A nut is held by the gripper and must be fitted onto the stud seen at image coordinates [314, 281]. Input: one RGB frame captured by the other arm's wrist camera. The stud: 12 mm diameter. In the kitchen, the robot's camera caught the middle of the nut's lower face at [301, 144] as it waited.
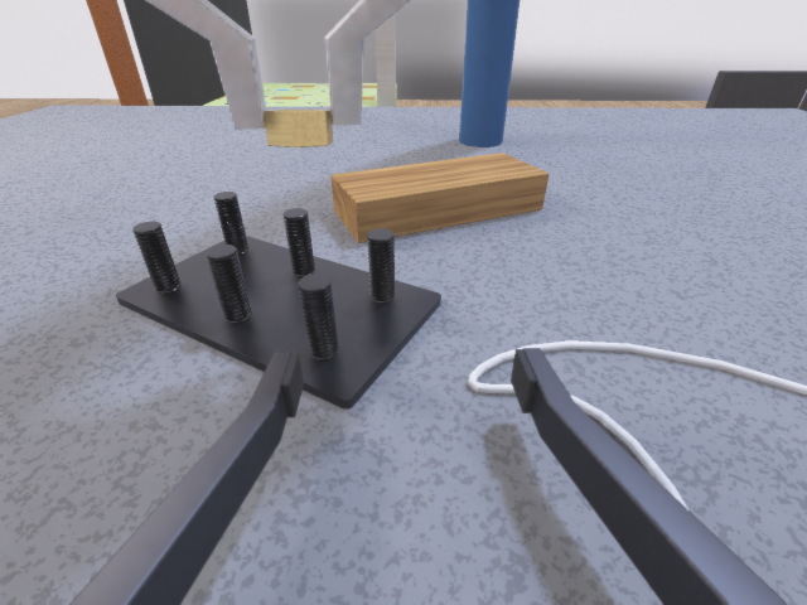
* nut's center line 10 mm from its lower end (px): [298, 111]
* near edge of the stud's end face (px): [315, 289]
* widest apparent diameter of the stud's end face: 33 px
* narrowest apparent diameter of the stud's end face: 17 px
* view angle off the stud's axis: 59 deg
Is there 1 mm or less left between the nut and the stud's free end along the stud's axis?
no
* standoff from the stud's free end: 43 mm
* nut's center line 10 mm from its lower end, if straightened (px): [297, 111]
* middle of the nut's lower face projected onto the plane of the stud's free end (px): [315, 258]
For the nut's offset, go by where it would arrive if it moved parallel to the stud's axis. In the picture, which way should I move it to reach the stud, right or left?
left
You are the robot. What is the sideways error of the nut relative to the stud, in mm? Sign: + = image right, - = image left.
+1 mm
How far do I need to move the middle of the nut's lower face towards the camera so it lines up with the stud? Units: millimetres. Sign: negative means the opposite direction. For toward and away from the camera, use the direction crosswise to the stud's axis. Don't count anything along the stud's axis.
17
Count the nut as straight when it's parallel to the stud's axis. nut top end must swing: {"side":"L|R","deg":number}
{"side":"L","deg":2}
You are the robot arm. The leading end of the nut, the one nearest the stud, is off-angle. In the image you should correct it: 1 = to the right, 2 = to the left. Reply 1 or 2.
1
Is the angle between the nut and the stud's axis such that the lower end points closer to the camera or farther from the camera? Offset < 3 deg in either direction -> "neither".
closer
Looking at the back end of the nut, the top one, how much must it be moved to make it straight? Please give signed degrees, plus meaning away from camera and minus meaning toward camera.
-9°
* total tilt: 9 deg
